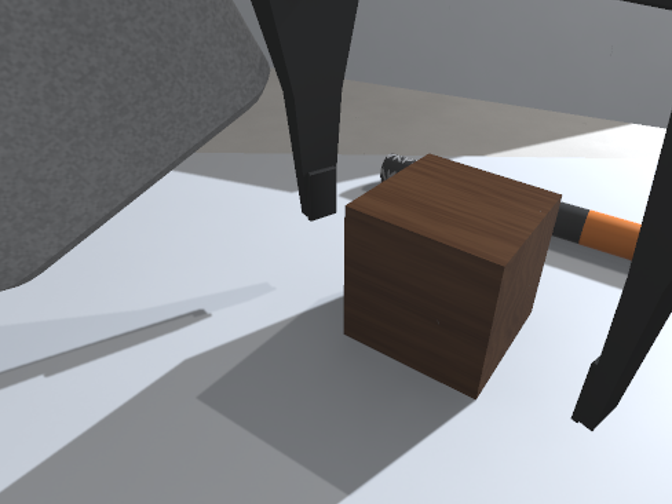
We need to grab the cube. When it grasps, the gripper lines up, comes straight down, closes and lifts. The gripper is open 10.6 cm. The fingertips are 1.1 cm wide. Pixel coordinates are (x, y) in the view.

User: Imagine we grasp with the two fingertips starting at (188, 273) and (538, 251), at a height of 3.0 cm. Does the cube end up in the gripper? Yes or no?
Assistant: No
